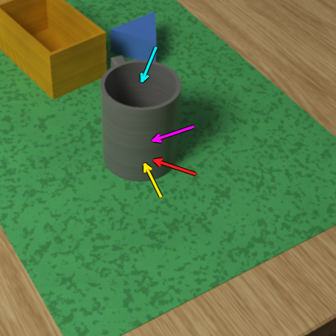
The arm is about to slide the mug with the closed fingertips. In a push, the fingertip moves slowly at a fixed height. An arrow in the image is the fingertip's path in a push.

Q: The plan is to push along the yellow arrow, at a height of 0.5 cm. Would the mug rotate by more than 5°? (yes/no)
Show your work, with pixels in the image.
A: The push goes from [160, 196] to [144, 164].
In the image, it goes mostly up.
The center of mass is at [137, 121]. Projected to the push's height, it's at [137, 147].
The push's line passes through the center of mass.
Pushing up, through the center of mass, slides it with almost no turn.
Answer: no
